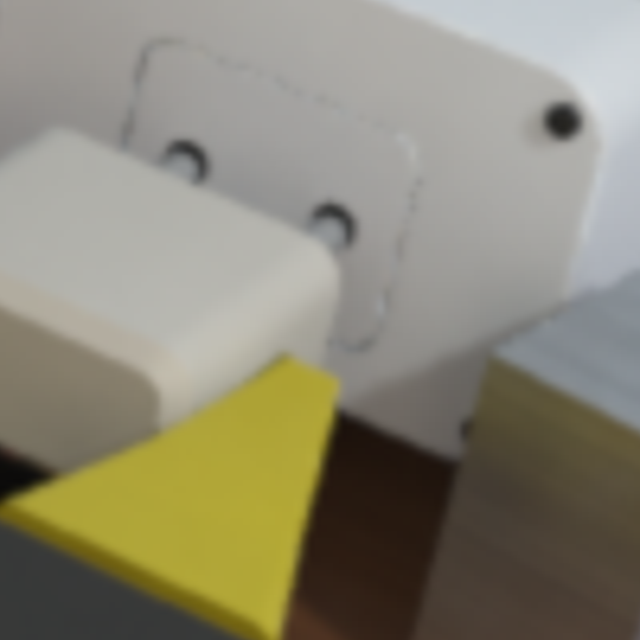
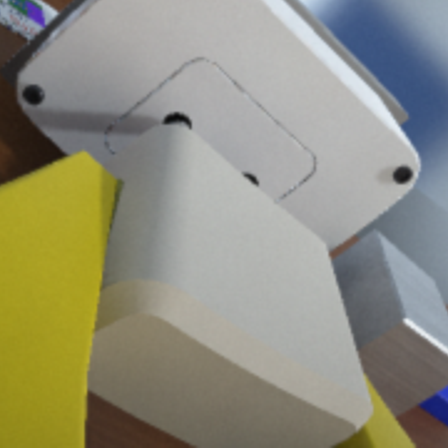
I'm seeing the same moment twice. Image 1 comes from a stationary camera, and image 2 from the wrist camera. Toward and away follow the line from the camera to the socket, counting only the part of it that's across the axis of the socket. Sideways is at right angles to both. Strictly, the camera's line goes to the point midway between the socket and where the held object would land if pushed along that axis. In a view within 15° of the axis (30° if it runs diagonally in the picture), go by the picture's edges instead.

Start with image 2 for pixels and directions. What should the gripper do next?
It's lined up and straight, so guide it straight in.
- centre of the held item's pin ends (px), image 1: (257, 199)
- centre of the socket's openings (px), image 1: (259, 194)
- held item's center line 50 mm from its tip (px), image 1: (44, 350)
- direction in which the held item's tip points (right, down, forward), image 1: [0.60, -0.25, 0.76]
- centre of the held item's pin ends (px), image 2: (213, 161)
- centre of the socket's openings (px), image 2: (211, 155)
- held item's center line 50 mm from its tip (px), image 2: (213, 358)
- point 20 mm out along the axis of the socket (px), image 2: (211, 214)
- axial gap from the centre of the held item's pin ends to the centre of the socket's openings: 1.6 mm
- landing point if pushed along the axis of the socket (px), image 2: (213, 157)
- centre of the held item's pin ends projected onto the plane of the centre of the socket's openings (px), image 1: (263, 195)
